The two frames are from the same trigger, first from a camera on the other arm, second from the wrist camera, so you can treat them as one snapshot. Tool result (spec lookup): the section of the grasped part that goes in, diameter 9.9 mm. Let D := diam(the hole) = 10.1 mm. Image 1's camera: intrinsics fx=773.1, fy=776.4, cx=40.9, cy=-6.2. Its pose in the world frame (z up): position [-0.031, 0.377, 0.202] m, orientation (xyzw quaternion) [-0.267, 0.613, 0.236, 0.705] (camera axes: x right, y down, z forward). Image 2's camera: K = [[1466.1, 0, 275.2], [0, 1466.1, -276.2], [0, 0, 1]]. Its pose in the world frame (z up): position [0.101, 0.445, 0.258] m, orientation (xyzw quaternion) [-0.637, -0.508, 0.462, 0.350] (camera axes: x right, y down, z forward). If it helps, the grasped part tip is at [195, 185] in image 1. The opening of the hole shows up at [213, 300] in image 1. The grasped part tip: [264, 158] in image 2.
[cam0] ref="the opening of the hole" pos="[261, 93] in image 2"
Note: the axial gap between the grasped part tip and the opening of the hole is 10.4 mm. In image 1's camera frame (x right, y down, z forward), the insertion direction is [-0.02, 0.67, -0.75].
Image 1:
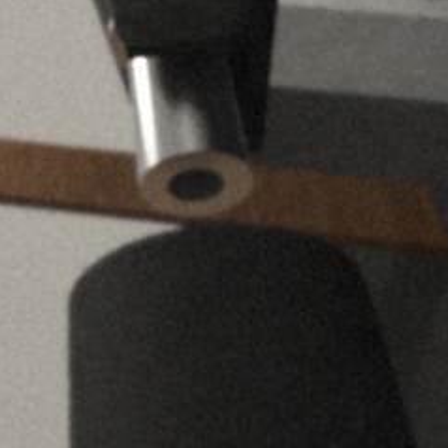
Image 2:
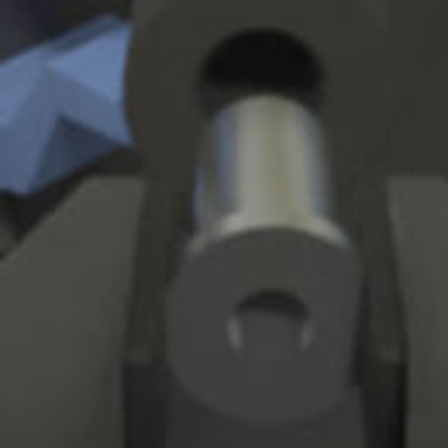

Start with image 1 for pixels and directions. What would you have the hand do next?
It's lined up and straight, so slide it straight in.
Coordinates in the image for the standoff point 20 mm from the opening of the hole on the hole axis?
[182, 100]
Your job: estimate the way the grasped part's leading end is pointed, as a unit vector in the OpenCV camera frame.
[-0.02, 0.67, -0.74]
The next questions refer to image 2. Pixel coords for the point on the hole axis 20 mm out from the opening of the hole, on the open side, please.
[267, 230]
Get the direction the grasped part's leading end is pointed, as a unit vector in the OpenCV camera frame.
[-0.03, -0.21, 0.98]
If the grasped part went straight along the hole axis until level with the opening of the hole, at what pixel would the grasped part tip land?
[261, 94]
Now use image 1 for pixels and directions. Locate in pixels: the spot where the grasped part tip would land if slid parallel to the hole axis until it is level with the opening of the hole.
[213, 300]
